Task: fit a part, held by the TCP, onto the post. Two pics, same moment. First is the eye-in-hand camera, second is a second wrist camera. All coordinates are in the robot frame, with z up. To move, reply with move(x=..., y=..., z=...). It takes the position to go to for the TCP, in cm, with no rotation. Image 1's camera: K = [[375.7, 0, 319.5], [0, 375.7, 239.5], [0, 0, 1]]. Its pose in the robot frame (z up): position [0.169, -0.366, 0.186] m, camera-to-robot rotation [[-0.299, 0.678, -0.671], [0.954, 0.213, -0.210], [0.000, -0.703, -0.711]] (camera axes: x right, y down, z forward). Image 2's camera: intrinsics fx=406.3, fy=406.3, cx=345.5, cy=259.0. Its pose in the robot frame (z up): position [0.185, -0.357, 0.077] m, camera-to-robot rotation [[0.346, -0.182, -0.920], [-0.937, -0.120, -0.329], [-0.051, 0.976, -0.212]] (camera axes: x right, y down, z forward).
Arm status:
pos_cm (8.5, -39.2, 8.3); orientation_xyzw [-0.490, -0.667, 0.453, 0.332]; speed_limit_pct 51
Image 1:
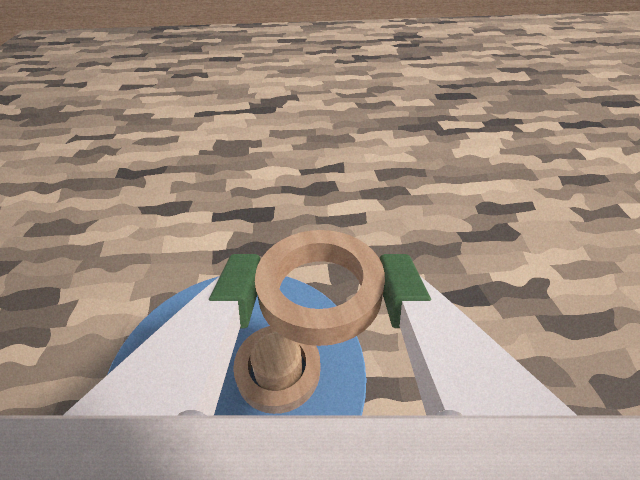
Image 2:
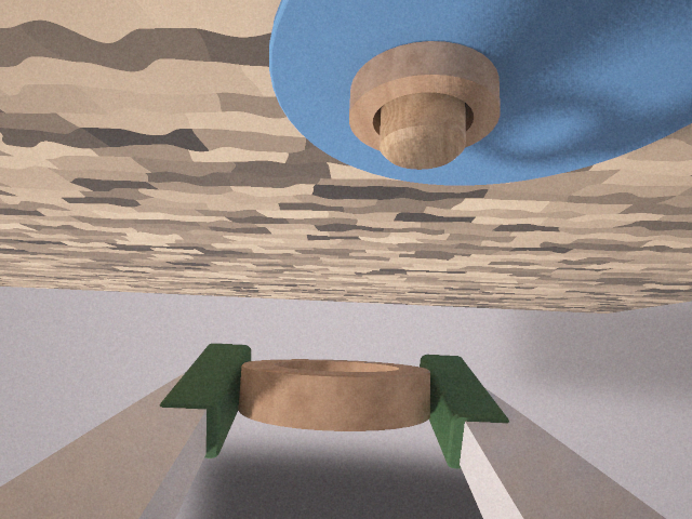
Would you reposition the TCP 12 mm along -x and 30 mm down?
move(x=7.3, y=-39.2, z=5.3)
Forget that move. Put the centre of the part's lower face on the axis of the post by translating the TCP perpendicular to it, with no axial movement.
move(x=8.3, y=-41.5, z=8.3)
